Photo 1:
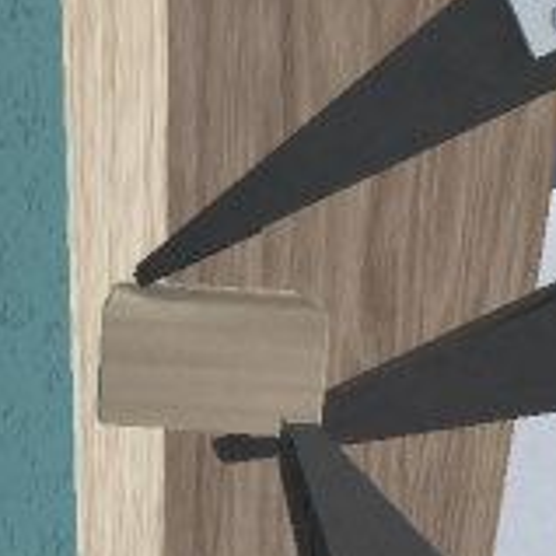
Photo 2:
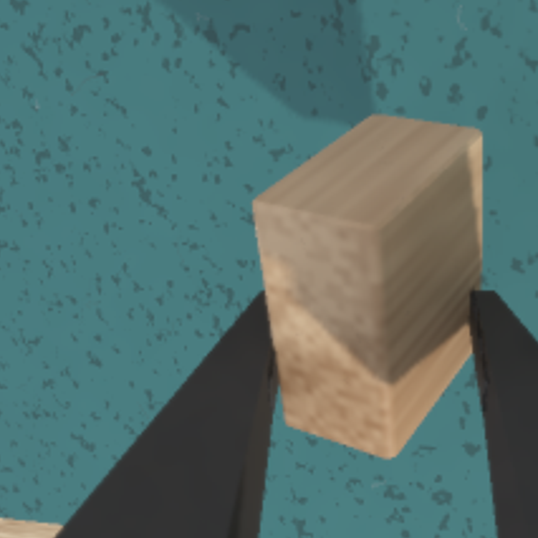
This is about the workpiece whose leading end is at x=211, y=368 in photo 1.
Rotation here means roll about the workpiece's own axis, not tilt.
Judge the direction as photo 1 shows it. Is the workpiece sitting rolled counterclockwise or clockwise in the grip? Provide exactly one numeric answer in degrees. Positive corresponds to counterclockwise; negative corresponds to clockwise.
-28.7
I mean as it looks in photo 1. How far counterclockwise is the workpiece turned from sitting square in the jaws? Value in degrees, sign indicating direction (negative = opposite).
-28.7
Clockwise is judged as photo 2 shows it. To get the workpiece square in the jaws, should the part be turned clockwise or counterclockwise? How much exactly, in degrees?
counterclockwise, 28.7°
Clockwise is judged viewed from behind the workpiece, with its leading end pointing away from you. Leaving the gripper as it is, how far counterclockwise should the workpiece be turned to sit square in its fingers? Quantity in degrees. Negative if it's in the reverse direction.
-28.7
